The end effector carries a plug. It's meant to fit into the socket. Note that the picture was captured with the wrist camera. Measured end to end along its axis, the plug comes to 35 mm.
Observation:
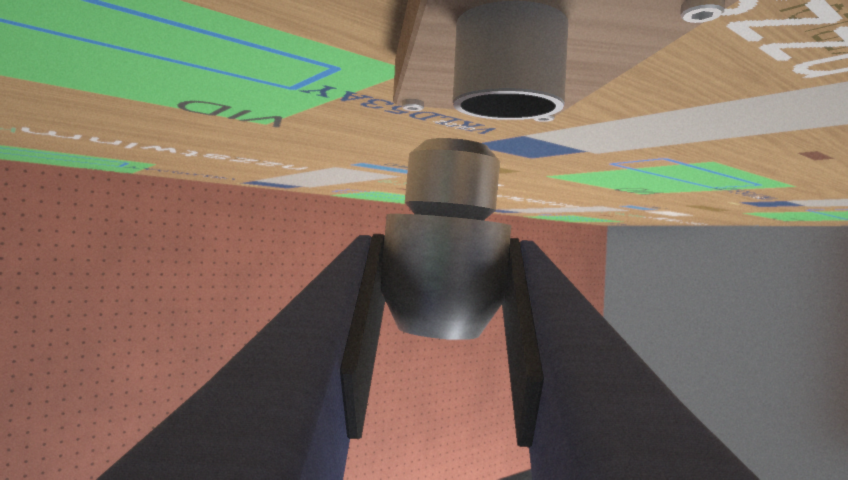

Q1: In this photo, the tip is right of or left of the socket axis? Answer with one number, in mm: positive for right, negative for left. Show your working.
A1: Tip at (455, 144), socket at (507, 106)
Gap along the axis ≈ 7.5 mm
Pushed straight in, it lands at (457, 104)
Its miss has a component of 50.0 px left
Scale that way ≈ 5.44 px/mm
Offset = 50.0 / 5.44 = 9.2 mm
Answer: -9.2
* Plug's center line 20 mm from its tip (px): (445, 252)
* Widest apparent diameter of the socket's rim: 96 px
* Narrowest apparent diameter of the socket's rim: 25 px
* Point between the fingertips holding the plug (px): (444, 266)
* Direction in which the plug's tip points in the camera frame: [0.09, -1.00, 0.01]
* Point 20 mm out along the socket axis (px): (502, 214)
